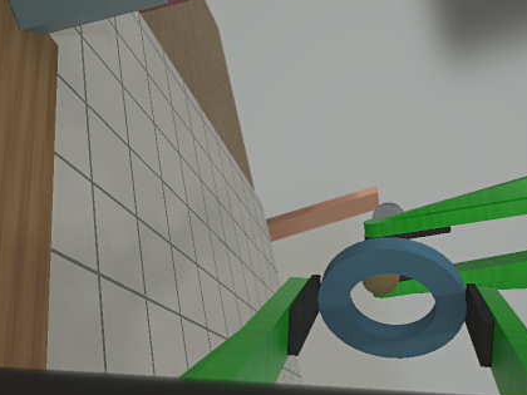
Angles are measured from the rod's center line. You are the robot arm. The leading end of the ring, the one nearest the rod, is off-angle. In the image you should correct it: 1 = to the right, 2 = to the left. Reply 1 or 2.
2
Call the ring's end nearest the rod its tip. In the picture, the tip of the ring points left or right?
right
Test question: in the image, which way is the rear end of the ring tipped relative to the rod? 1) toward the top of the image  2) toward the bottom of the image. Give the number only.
2
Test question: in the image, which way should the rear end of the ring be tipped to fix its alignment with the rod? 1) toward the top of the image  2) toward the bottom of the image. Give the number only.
1
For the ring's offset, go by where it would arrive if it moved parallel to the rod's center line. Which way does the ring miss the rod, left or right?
right
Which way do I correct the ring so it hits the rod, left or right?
left
